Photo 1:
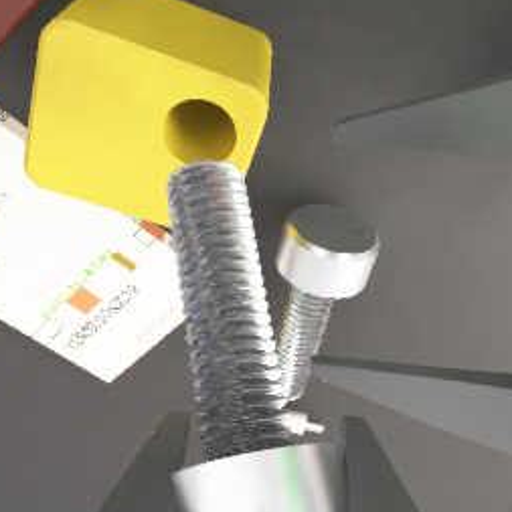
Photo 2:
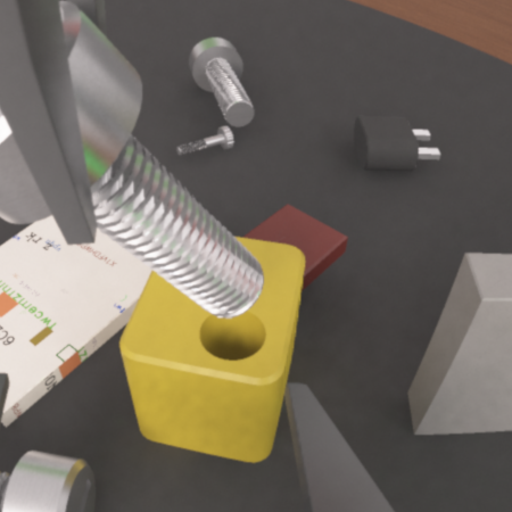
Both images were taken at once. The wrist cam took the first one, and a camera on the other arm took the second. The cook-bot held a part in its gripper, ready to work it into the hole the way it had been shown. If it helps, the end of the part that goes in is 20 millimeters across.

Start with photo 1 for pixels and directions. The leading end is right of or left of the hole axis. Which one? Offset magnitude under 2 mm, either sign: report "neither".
right

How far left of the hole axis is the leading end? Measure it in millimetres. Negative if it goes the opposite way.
-4

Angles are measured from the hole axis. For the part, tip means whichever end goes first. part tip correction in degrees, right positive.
19.1

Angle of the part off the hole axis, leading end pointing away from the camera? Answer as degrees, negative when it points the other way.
-25.8

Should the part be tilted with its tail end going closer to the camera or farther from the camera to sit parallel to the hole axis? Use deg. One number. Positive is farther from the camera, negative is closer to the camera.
-25.8

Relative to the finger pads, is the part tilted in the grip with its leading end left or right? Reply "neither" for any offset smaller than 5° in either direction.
left
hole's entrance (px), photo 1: [199, 134]
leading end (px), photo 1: [204, 180]
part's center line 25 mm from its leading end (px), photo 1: [219, 269]
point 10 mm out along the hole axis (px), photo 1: [195, 149]
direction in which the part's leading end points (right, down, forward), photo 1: [-0.20, -0.90, 0.39]
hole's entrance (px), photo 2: [232, 333]
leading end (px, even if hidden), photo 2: [233, 286]
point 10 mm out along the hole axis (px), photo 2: [232, 313]
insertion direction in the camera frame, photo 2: [0.07, 0.73, 0.68]
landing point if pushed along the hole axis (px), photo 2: [232, 344]
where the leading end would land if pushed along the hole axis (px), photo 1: [214, 136]
